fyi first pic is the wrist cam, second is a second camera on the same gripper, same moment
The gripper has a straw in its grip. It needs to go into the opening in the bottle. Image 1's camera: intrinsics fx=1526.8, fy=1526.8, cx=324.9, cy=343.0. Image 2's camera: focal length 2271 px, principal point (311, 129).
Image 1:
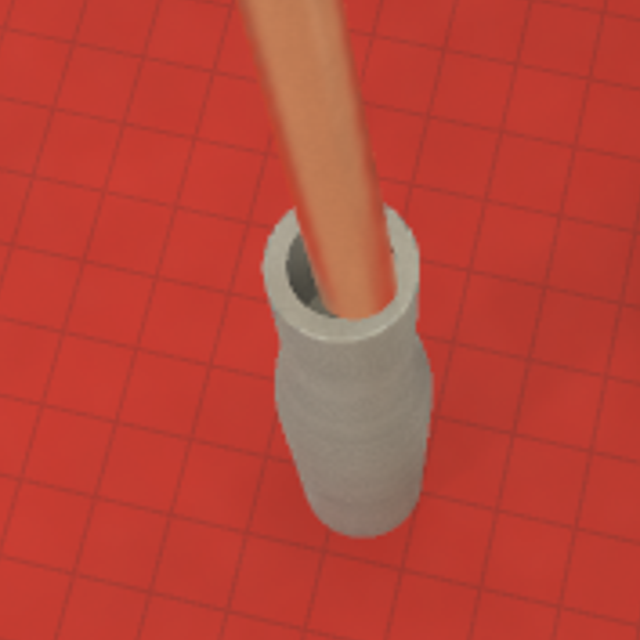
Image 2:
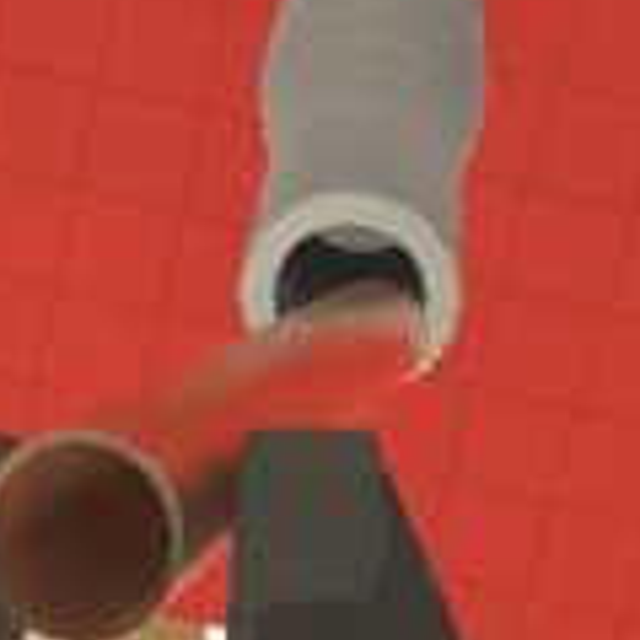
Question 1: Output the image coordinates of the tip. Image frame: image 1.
(357, 284)
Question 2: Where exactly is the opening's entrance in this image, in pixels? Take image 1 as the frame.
(341, 265)
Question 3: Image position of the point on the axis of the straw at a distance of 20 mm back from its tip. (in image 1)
(333, 183)
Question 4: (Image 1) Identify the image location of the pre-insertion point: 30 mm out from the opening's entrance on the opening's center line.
(332, 175)
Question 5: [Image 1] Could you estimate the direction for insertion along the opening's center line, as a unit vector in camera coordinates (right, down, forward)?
[0.04, 0.25, 0.97]
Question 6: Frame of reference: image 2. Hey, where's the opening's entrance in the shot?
(349, 297)
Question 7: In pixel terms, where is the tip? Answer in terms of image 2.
(372, 336)
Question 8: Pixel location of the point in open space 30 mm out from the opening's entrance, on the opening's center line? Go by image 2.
(332, 444)
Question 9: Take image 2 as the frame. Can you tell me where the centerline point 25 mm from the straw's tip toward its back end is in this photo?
(324, 368)
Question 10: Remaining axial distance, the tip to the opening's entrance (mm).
1.6 mm
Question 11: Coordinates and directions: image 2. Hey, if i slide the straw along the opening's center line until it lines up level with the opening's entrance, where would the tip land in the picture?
(372, 329)
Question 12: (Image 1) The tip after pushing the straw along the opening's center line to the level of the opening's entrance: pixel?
(358, 288)
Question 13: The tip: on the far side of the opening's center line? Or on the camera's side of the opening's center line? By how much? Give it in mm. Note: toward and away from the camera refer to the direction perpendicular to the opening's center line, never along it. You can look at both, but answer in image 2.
2.7 mm to the far side
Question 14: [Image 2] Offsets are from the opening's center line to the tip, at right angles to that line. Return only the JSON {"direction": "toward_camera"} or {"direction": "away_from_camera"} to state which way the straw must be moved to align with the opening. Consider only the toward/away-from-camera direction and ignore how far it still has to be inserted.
{"direction": "toward_camera"}
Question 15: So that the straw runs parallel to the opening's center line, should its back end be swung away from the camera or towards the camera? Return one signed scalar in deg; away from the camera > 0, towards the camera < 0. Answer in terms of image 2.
15
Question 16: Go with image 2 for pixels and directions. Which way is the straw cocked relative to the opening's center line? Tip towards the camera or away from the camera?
Away
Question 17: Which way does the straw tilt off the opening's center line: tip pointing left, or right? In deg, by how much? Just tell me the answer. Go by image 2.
8° right
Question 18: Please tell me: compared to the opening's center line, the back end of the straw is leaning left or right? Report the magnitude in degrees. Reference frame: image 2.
8° left
